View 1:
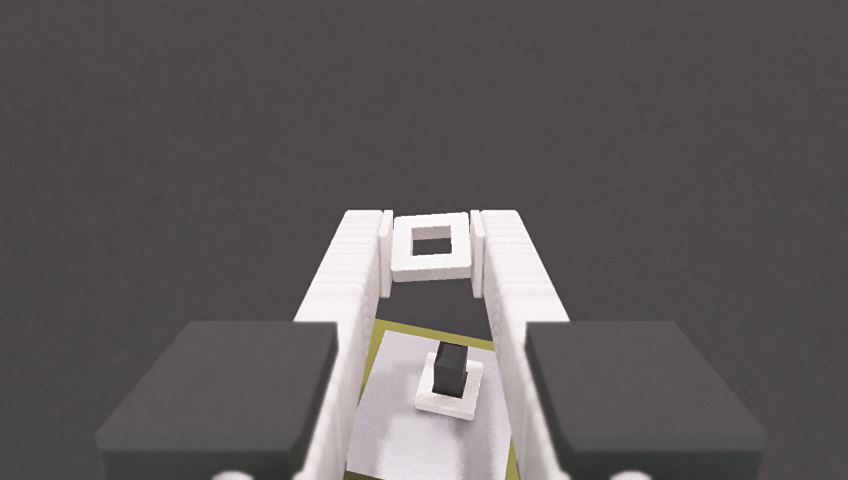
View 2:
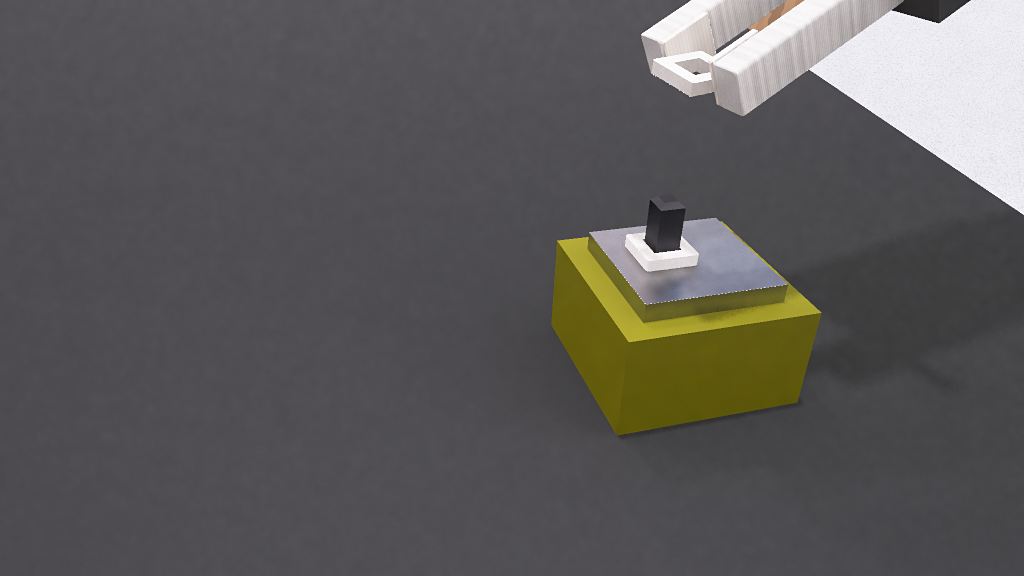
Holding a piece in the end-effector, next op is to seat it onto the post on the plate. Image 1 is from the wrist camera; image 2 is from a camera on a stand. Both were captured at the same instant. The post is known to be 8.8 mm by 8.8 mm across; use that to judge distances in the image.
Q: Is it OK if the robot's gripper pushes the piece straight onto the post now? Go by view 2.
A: No. Tilt the piece's back end 2.4 deg to the left and 4.6 deg further from the camera, pivoting on its leading end. Roll it 13.4 deg clockwise, as seen from its back end. Shift the piece 0.26 cm to the left and 0.53 cm further from the camera. Then slide it straight on.
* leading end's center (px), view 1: (432, 252)
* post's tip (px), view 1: (451, 352)
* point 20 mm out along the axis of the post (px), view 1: (453, 311)
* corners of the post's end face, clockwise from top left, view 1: (444, 343), (461, 346), (457, 360), (441, 357)
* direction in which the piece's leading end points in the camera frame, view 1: [0.09, 0.72, 0.69]
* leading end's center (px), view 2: (694, 80)
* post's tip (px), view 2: (668, 198)
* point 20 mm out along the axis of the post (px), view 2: (676, 141)
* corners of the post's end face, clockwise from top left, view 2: (658, 196), (672, 194), (679, 201), (664, 202)
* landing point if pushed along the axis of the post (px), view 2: (675, 206)
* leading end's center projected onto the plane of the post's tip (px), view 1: (432, 347)
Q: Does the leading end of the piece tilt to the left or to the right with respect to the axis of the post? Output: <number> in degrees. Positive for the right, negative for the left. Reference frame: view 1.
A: 5.1
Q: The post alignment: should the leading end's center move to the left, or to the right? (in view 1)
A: right
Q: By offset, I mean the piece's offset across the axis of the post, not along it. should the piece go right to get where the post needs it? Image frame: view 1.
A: yes
